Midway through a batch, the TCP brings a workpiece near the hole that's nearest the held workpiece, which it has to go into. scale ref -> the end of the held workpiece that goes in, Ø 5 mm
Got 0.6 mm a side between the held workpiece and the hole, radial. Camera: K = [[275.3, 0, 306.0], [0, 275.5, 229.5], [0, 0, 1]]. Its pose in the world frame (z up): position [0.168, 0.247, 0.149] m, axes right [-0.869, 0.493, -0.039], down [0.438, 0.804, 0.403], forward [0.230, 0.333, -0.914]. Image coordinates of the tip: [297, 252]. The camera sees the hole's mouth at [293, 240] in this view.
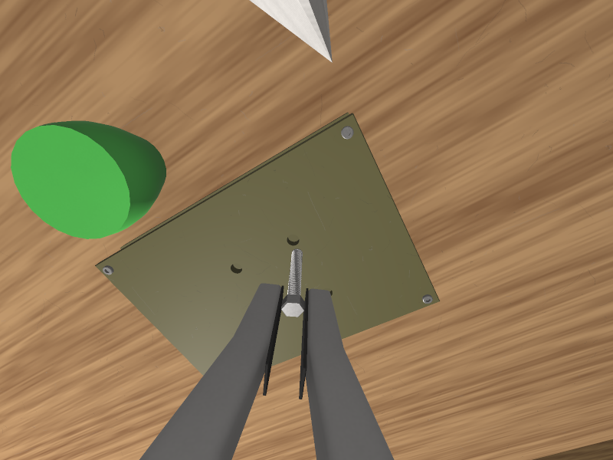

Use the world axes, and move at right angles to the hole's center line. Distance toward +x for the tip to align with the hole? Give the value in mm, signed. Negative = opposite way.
2.9

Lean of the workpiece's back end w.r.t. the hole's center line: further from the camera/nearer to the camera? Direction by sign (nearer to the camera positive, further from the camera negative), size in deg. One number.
-8

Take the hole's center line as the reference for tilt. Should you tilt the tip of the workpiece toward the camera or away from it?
away

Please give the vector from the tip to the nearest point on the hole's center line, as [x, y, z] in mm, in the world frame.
[2.9, -1.1, 0.0]

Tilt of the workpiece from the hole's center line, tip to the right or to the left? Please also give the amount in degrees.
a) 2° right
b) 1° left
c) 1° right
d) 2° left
d

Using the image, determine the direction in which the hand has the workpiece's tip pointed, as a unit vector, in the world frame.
[-0.05, -0.13, -0.99]

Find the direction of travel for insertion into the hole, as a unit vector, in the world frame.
[0.00, 0.00, -1.00]

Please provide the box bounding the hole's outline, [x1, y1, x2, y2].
[286, 234, 299, 245]

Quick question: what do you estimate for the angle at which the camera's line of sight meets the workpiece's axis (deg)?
37

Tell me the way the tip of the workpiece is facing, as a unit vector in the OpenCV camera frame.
[0.02, -0.53, 0.85]

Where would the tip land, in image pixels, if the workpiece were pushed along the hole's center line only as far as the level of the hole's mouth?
[299, 239]

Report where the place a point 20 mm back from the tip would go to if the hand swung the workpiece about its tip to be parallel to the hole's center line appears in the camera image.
[293, 277]

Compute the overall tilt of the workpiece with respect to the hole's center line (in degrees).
8
